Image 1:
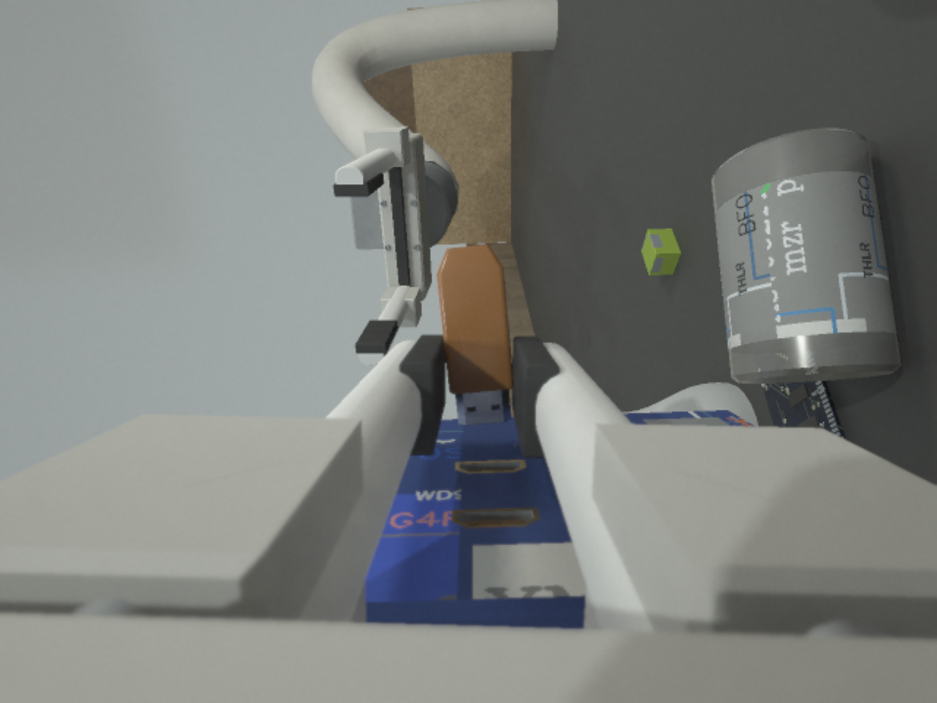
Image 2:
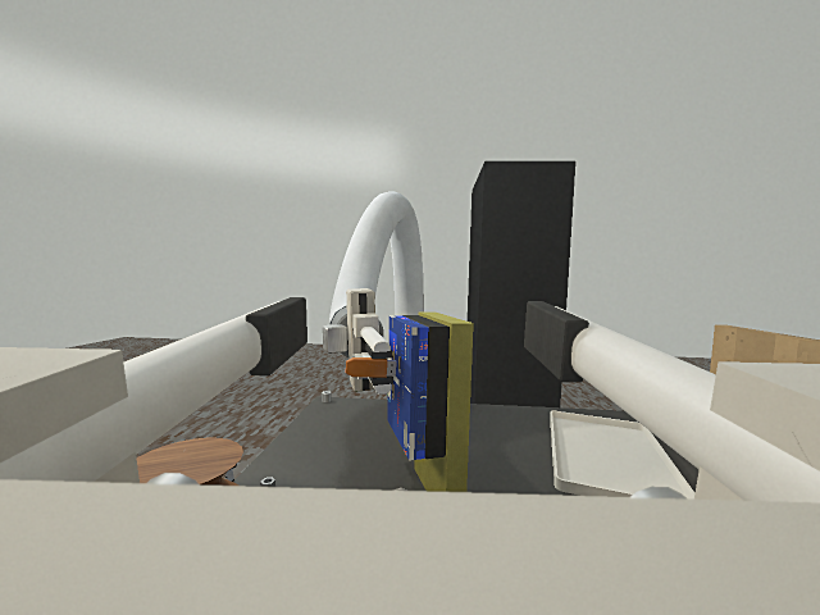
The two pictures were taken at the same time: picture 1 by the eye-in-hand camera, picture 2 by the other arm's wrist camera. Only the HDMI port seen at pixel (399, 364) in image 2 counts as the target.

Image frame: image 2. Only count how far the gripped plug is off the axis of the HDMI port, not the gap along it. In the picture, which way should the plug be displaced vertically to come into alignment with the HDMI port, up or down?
Up
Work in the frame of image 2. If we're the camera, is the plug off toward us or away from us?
toward us
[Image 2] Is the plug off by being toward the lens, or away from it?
Toward the lens, 13.2 mm.
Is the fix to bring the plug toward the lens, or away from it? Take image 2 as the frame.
Away from the lens, 13.2 mm.
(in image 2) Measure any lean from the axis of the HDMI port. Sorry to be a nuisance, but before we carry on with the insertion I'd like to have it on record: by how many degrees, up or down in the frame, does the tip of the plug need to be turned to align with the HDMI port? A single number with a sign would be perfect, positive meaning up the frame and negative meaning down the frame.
+4°
